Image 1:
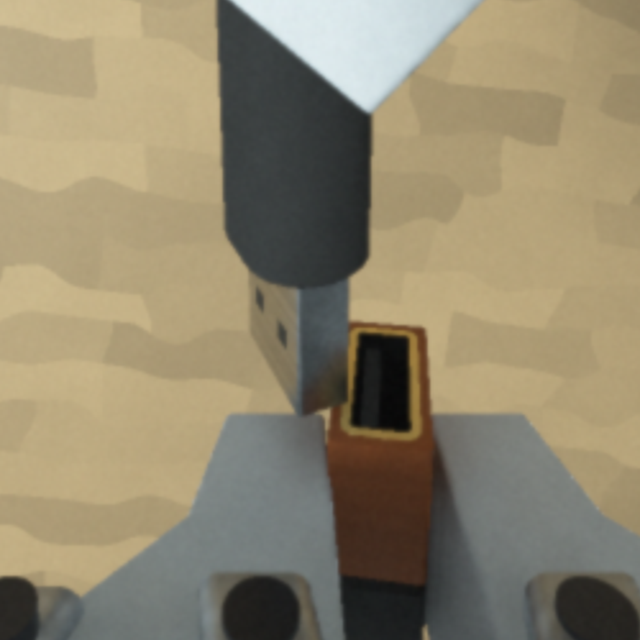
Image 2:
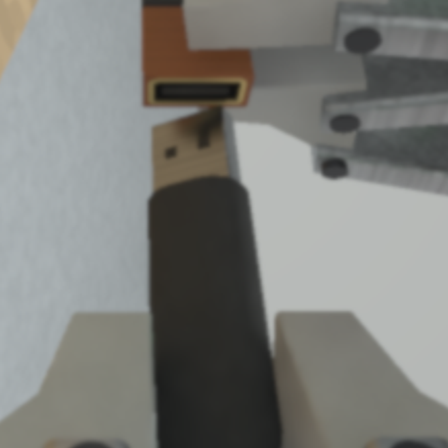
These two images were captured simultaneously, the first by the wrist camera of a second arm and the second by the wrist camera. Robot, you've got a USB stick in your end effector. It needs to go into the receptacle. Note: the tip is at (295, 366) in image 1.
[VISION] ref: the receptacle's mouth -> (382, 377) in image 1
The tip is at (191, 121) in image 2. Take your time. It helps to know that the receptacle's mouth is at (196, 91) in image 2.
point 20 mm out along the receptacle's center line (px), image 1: (387, 162)
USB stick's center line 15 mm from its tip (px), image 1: (294, 211)
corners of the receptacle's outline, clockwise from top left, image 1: (357, 331), (409, 336), (411, 434), (349, 427)
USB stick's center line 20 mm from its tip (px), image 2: (201, 252)
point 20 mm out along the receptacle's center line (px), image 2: (208, 228)
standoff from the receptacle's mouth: 0.2 mm
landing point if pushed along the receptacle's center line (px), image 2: (191, 120)
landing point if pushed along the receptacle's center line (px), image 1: (295, 368)
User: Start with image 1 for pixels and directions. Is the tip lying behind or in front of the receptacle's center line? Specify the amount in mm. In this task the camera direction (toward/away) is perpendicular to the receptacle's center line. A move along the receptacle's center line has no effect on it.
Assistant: 0.8 mm behind
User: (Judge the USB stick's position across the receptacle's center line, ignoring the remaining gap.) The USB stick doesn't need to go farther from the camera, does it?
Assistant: No, it doesn't.
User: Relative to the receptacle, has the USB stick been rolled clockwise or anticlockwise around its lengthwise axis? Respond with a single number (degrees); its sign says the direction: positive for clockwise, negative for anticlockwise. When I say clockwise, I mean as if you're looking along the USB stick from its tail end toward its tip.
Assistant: -31
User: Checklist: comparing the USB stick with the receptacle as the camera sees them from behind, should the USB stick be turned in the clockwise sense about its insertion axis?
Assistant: Yes
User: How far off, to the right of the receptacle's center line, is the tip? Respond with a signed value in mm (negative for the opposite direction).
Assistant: -7.5
